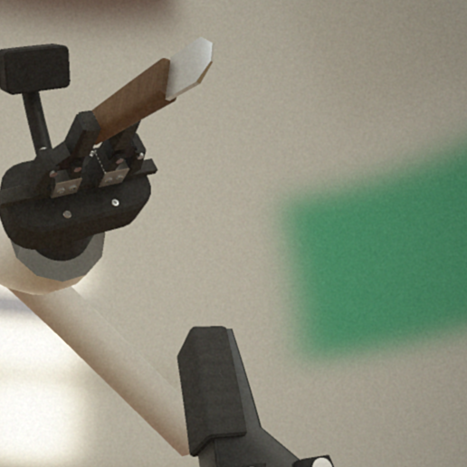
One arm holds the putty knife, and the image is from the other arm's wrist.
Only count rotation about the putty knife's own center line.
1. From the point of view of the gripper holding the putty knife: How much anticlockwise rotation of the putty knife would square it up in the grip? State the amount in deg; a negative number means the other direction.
-26
